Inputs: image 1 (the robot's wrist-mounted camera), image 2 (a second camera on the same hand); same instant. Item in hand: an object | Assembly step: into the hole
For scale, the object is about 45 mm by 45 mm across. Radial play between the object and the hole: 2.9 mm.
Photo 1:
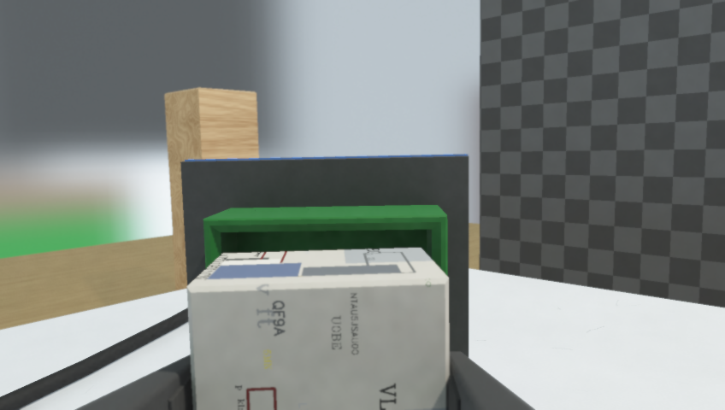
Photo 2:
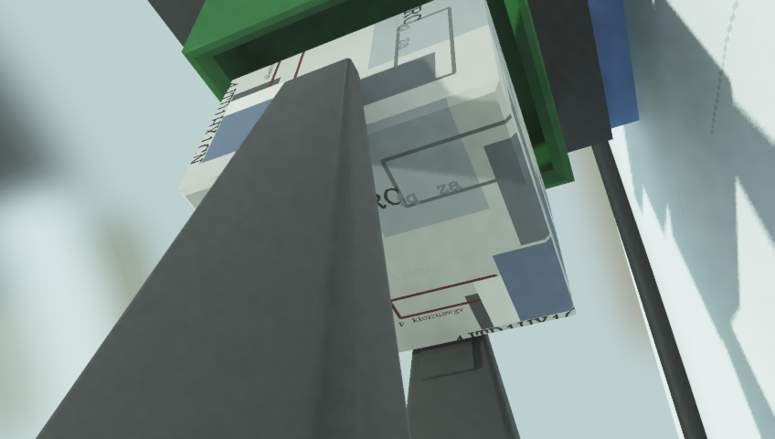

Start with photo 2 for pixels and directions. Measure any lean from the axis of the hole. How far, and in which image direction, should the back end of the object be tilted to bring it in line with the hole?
2° to the right
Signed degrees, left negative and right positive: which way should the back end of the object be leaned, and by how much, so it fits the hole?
+2°
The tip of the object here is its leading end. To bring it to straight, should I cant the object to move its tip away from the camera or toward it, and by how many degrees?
Tip toward the camera, 5°
